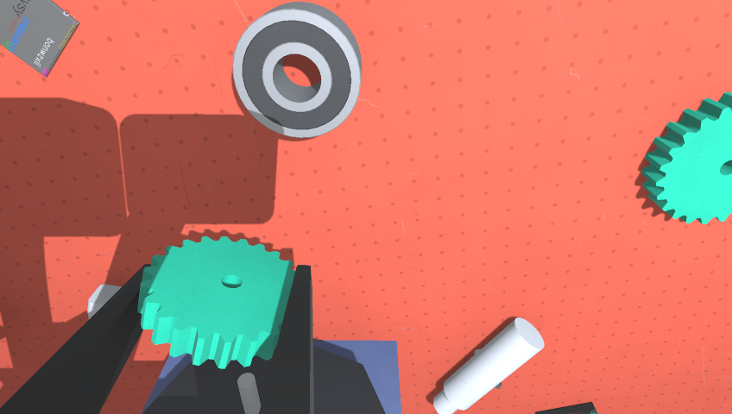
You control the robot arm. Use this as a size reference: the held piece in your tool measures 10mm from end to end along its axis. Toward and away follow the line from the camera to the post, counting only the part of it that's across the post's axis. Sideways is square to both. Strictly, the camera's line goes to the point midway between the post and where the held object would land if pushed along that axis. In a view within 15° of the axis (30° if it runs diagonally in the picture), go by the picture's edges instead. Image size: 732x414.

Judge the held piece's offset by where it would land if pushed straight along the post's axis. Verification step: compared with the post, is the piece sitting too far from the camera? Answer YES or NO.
YES
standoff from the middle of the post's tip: 3.4 cm
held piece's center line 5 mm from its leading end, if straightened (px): (223, 294)
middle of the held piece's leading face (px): (226, 305)
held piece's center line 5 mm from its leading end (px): (228, 293)
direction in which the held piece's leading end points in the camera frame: [-0.33, 0.85, 0.40]
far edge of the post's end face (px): (244, 373)
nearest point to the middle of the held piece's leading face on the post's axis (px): (230, 315)
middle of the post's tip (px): (246, 380)
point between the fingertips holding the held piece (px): (231, 273)
